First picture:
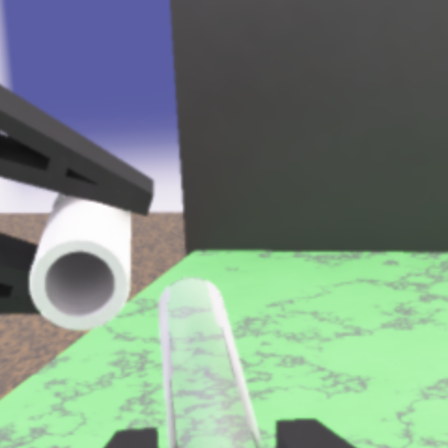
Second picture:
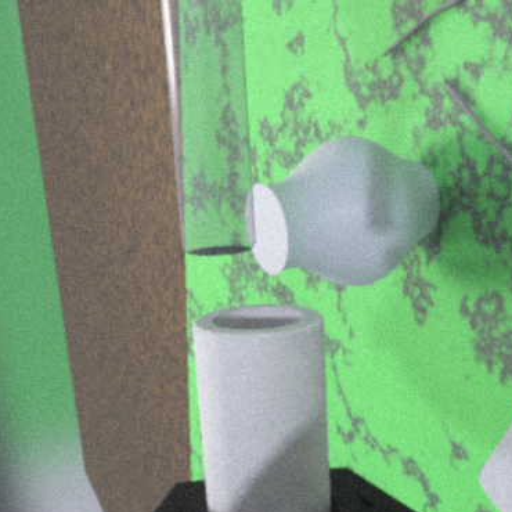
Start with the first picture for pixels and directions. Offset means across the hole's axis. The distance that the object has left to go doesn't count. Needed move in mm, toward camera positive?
1.9 mm
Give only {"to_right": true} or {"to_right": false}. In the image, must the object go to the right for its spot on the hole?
{"to_right": false}
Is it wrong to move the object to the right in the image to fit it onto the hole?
Yes
